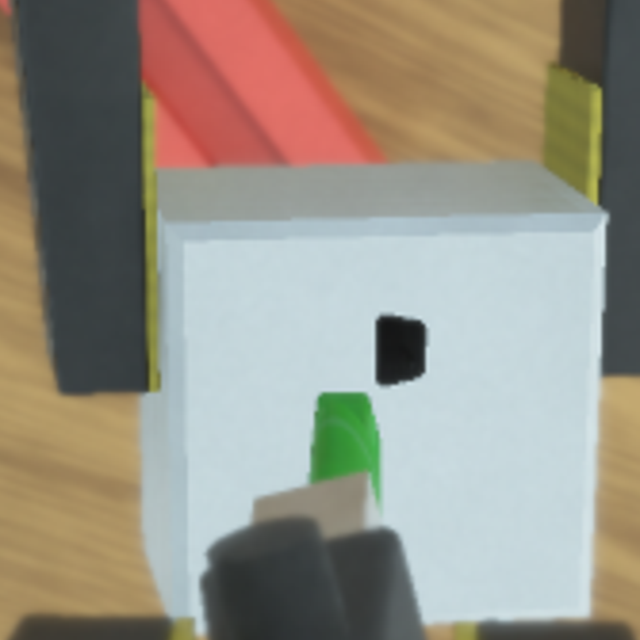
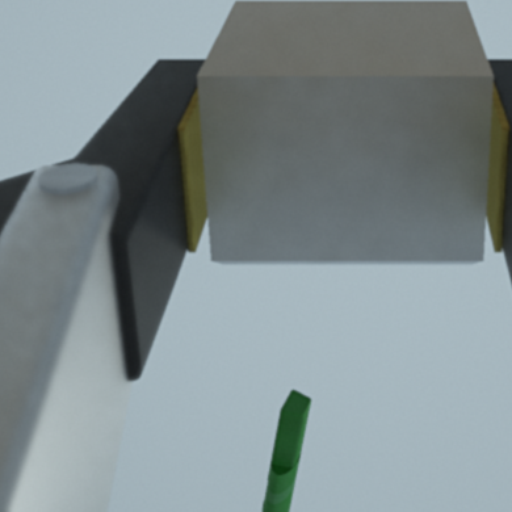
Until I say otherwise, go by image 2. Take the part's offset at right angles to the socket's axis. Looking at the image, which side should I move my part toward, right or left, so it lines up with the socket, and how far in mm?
Right, 7.9 mm
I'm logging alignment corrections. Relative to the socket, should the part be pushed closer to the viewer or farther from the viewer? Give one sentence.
It should be pushed farther from the viewer.
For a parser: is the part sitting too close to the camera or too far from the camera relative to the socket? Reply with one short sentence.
It is too close to the camera.
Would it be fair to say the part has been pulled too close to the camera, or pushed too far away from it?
pulled
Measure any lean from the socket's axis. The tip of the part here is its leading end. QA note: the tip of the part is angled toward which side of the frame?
Right
